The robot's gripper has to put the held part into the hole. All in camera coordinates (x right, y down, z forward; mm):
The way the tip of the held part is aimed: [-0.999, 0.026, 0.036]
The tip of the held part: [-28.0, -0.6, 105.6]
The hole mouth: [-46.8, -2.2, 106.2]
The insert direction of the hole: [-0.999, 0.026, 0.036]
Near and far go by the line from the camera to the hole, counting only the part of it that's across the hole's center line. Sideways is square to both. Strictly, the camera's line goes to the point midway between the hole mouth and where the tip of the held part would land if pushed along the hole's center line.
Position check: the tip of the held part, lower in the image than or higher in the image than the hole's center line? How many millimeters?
Lower, 2.1 mm
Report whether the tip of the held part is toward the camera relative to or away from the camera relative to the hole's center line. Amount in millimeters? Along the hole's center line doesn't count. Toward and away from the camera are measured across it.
0.0 mm
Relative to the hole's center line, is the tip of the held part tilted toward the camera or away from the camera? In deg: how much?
0°
